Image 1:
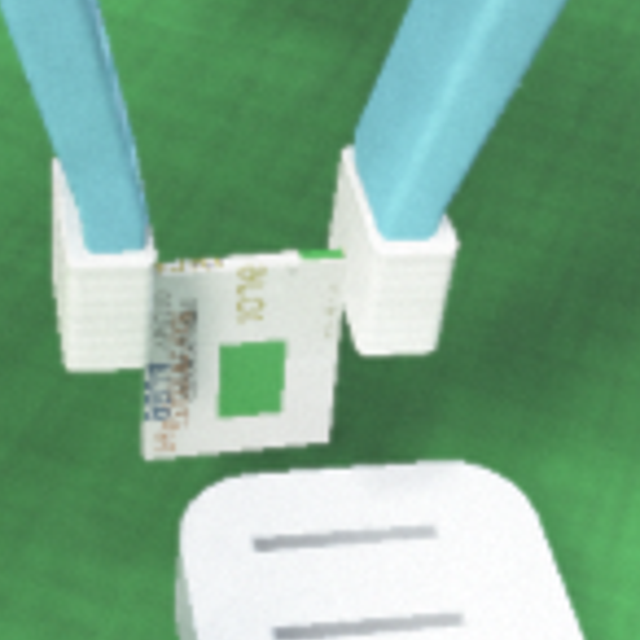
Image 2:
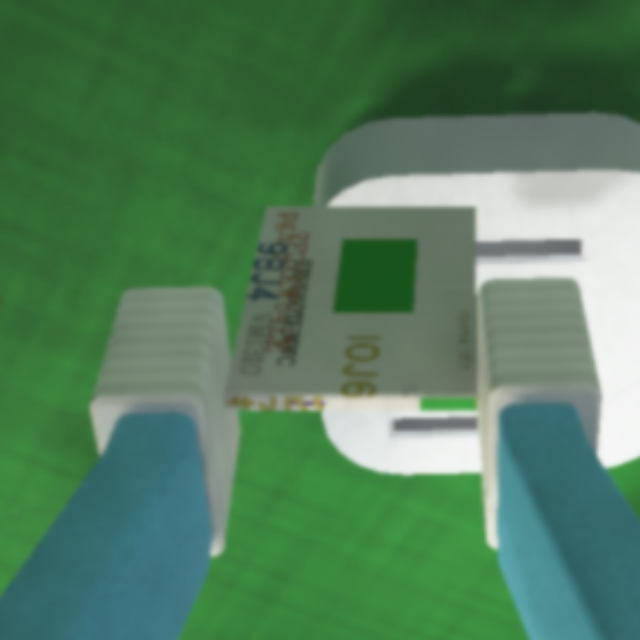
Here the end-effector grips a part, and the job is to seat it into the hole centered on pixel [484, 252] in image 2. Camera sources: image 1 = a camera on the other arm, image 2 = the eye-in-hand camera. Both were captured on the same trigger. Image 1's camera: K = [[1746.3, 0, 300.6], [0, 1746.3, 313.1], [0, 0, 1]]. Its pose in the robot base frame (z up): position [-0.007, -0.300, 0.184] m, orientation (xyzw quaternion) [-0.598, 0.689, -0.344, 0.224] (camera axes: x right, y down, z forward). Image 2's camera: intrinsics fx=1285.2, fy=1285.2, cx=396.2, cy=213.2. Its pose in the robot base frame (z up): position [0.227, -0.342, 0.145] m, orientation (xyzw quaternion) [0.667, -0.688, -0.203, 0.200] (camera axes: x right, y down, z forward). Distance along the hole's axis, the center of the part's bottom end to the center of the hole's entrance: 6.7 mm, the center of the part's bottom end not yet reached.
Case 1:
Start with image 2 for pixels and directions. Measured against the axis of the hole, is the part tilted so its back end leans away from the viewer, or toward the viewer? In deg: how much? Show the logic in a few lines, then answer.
Leading end at (371, 212)
30 mm back along its center line: (352, 389)
If it were straight, that would be at (367, 384)
The difference has a component of 4.6 px away from the viewer
At about 8.01 px/mm, that's 4.6 / 8.01 = 0.6 mm
Its back end leans asin(0.6 / 30) = 1° that way, so its leading end points toward the viewer
Answer: away, 1°
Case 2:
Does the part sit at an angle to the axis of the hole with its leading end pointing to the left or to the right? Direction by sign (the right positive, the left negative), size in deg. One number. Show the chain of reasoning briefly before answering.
Leading end at (371, 212)
30 mm back along its center line: (352, 389)
If it were straight, that would be at (367, 384)
The difference has a component of 15.7 px to the left
At about 10.45 px/mm, that's 15.7 / 10.45 = 1.5 mm
Its back end leans asin(1.5 / 30) = 3° that way, so its leading end points to the right
Answer: +3
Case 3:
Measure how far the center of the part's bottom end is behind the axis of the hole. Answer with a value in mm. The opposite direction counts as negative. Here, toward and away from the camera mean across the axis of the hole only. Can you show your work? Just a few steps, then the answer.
Image 2: leading end at (371, 212), hole at (484, 252)
Image 1: leading end at (235, 445), hole at (348, 534)
Let g be the gap along the axis, d the offset away from image 2's camera, and s the offset to the right in image 2
s ≈ -13.3 mm
In image 2 it looks -5.9 mm out along the axis: 0.57 g + 0.82 d + 0.06 s = -5.9
In image 1 it looks 8.5 mm out along the axis: 0.66 g - 0.7 d + 0.27 s = 8.5
Solving: g = 6.7 mm, d = -10.9 mm
Answer: -10.9
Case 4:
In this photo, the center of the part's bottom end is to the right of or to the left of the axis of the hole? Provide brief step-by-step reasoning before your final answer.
Leading end at (371, 212), hole at (484, 252)
Gap along the axis ≈ 6.7 mm
Pushed straight in, it lands at (372, 182)
Its miss has a component of 109.2 px to the left
Scale that way ≈ 8.23 px/mm
Offset = 109.2 / 8.23 = 13.3 mm
Answer: left
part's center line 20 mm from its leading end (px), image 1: (241, 334)
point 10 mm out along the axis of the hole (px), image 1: (357, 481)
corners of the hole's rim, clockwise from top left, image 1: (253, 534), (436, 520), (441, 534), (256, 548)
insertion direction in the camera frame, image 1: [-0.10, 0.74, 0.66]
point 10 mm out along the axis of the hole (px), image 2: (490, 301)
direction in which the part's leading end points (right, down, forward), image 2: [0.04, -0.56, 0.82]
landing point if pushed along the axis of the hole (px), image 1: (231, 480)
